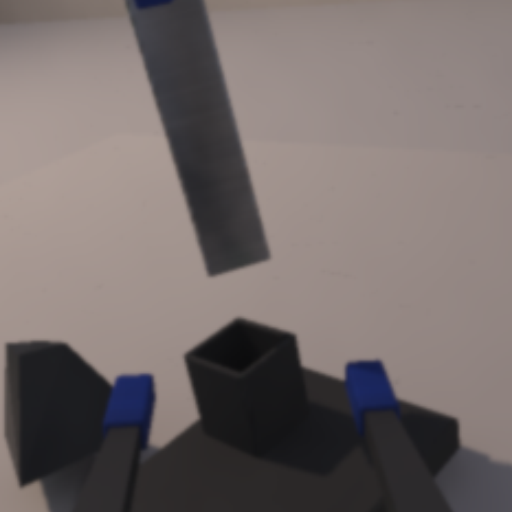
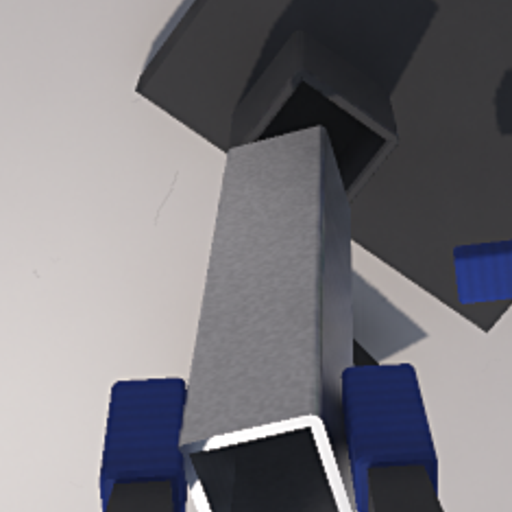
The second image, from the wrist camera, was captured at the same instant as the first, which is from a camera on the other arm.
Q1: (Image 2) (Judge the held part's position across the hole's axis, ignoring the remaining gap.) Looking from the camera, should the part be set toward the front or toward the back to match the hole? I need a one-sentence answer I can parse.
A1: It should be set toward the back.
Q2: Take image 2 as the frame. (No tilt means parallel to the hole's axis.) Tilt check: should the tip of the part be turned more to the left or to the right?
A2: left
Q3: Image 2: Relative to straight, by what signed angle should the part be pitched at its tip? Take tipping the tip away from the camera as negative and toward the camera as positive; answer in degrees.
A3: -3.9°
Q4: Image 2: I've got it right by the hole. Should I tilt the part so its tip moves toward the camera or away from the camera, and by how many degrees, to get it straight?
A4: Tip away from the camera, 3.9°
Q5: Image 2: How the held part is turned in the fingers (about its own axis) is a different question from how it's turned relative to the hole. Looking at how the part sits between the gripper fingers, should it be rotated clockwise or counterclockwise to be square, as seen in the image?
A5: Clockwise
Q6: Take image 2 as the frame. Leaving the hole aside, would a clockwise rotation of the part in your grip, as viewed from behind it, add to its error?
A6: No
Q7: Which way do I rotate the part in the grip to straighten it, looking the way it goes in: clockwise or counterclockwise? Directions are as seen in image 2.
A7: clockwise
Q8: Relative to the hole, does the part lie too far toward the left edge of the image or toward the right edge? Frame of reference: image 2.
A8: It lies too far toward the left edge.
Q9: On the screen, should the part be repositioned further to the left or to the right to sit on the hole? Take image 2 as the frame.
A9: It should be repositioned further to the right.
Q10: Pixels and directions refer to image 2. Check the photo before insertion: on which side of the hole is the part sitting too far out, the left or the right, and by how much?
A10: The left, 4 mm
